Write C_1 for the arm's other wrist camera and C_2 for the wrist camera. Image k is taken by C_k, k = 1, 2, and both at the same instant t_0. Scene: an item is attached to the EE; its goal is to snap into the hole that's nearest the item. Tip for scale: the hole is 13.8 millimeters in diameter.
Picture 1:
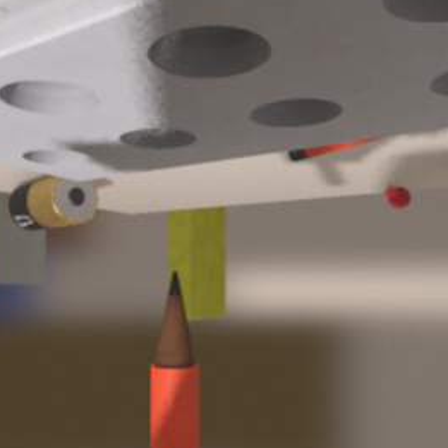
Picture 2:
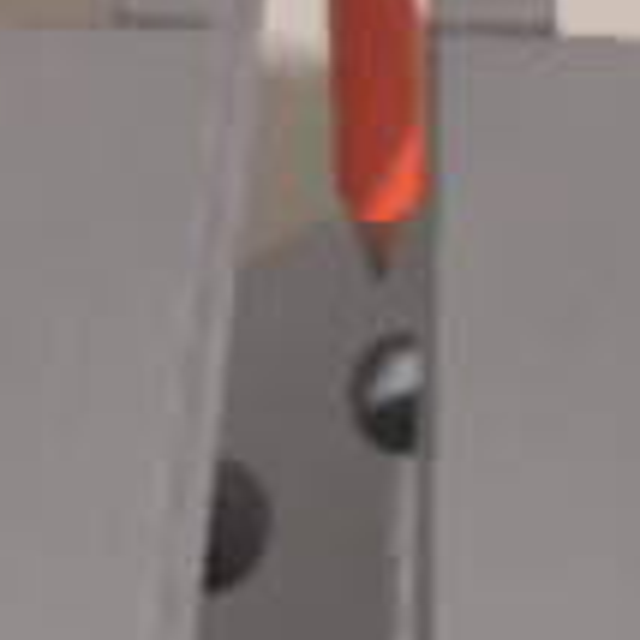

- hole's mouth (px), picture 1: (158, 139)
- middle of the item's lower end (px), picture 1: (175, 271)
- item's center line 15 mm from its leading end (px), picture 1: (175, 356)
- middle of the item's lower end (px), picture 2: (378, 277)
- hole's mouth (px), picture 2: (408, 392)
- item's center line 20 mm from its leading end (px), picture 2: (375, 160)
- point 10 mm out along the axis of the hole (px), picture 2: (408, 341)
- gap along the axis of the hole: 23.5 mm
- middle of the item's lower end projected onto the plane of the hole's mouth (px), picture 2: (382, 401)
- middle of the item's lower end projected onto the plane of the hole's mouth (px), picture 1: (175, 137)
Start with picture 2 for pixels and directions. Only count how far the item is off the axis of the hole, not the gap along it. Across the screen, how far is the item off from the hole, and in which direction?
3.0 mm to the left
